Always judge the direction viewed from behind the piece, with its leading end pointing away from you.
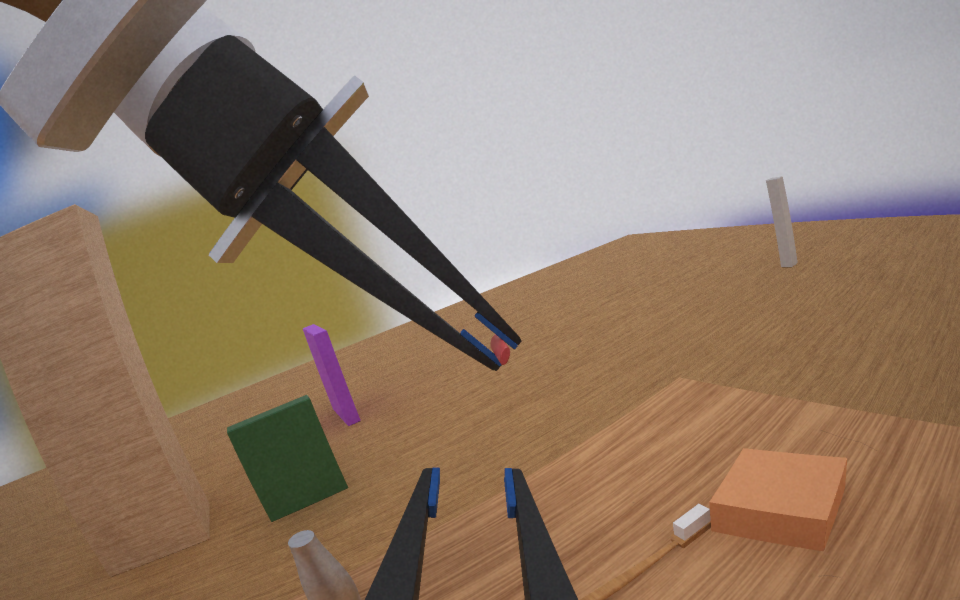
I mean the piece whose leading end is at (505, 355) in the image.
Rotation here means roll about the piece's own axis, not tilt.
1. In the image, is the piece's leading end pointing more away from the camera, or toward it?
toward

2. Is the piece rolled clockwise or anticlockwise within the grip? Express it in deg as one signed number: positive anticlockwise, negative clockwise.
-25

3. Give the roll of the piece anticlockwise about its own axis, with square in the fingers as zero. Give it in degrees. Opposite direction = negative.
-25
